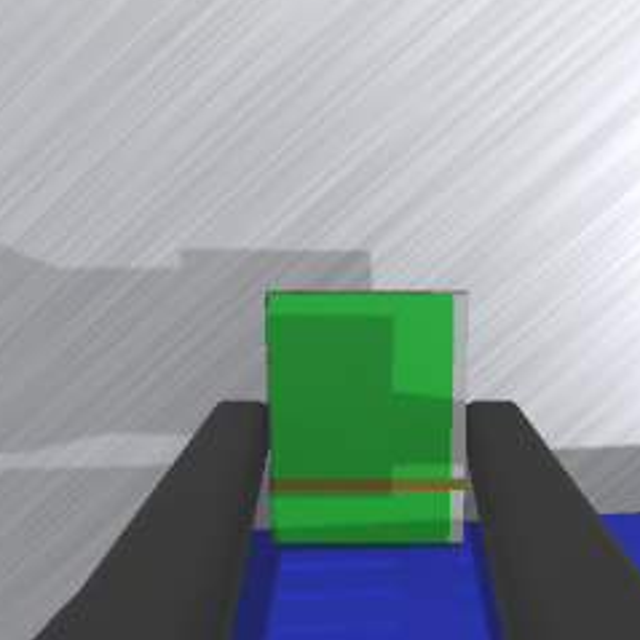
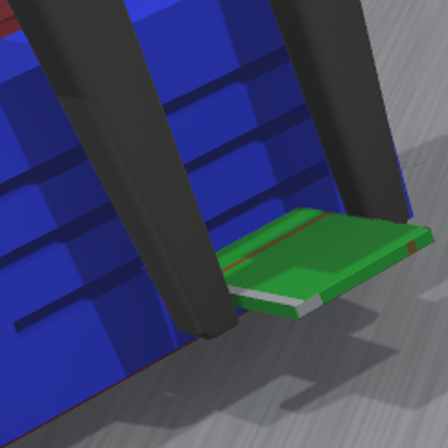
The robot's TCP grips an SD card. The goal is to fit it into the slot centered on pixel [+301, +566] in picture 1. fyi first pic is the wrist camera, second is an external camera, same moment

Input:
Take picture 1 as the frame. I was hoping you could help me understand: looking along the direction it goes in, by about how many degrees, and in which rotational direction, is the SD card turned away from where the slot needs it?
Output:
2° counterclockwise
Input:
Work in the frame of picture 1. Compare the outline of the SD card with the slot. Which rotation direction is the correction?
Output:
Clockwise
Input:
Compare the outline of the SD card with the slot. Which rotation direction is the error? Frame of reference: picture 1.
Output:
Counterclockwise
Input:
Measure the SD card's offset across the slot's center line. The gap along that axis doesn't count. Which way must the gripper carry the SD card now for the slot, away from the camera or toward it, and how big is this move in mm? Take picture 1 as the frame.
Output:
Toward the camera, 3.2 mm.
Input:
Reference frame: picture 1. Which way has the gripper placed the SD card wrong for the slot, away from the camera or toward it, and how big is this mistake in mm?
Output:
Away from the camera, 3.2 mm.
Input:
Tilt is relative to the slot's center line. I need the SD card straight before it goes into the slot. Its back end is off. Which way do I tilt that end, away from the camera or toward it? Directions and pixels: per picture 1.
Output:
Away from the camera.
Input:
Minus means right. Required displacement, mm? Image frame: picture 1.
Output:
8.4 mm
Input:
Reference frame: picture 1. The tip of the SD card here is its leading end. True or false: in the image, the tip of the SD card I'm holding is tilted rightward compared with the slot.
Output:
False
